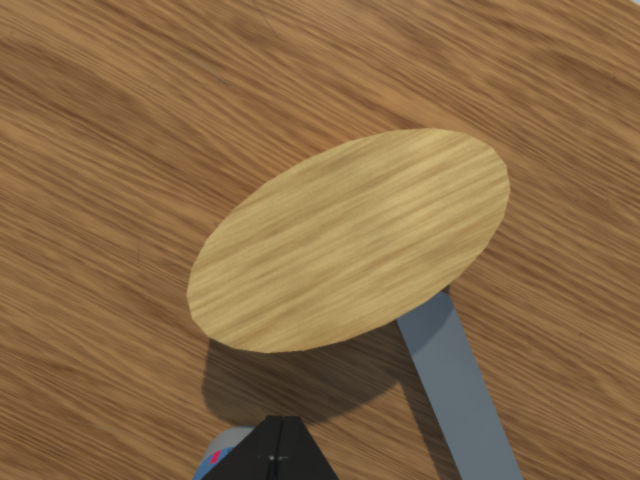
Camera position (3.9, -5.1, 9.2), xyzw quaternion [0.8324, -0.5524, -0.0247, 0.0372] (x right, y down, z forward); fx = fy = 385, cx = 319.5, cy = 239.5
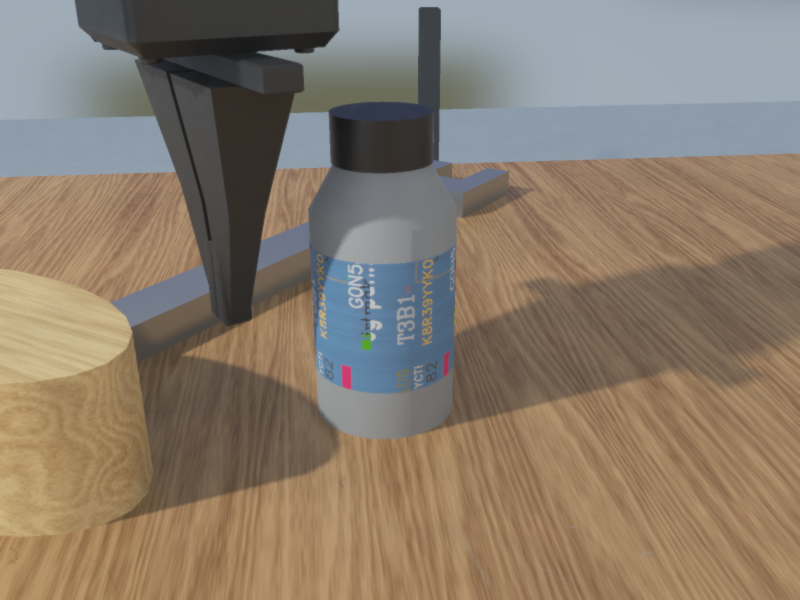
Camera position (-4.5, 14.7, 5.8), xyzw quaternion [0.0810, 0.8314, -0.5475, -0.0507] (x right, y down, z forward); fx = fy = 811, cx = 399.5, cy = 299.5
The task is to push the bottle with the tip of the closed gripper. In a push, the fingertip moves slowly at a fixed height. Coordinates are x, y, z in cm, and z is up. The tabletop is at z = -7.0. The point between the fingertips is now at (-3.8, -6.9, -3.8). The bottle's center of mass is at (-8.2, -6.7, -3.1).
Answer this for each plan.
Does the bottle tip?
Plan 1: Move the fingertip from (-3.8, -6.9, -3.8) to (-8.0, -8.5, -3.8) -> No
